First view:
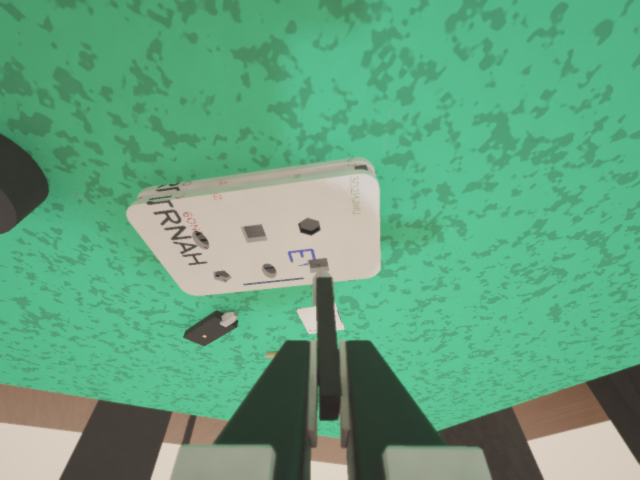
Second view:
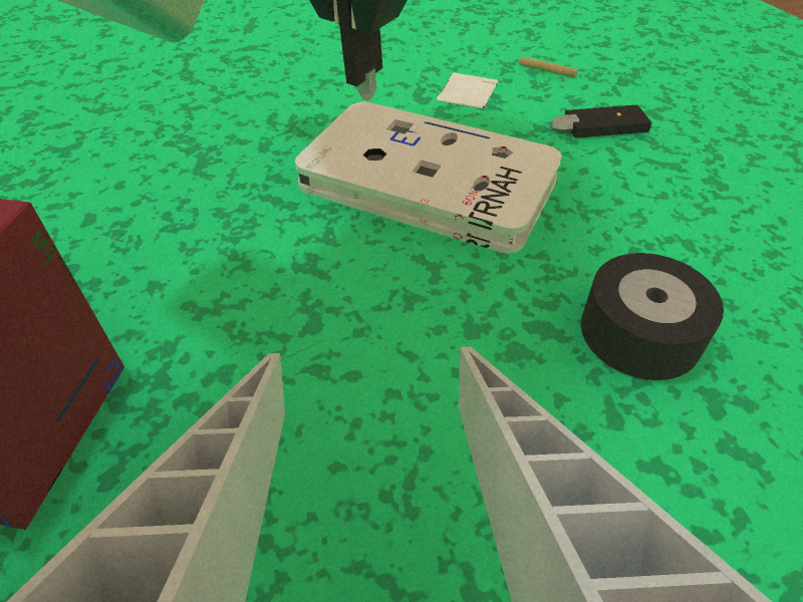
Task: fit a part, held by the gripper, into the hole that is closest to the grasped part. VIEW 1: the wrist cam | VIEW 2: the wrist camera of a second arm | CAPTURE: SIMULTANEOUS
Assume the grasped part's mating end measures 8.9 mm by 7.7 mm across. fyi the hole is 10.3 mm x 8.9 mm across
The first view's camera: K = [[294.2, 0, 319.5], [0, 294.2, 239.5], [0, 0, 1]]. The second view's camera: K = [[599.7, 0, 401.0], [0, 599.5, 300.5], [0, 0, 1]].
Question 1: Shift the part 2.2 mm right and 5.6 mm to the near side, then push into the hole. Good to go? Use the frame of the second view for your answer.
Not yet. Tilt the part's tail end 2° right, pivoting on its tip. Twist it 9° counterclockwise, as seen from its tail end. Then make that move, and guide it straight in.
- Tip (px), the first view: (322, 273)
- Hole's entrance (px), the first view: (309, 226)
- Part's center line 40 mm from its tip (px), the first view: (328, 378)
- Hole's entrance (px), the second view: (374, 154)
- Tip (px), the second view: (367, 97)
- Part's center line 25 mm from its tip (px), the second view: (361, 38)
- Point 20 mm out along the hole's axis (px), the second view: (373, 113)
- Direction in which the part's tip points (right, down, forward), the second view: [0.05, 0.67, 0.74]
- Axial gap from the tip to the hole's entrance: 24.0 mm
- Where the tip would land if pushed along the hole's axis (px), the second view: (369, 147)
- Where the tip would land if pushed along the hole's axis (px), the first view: (321, 232)
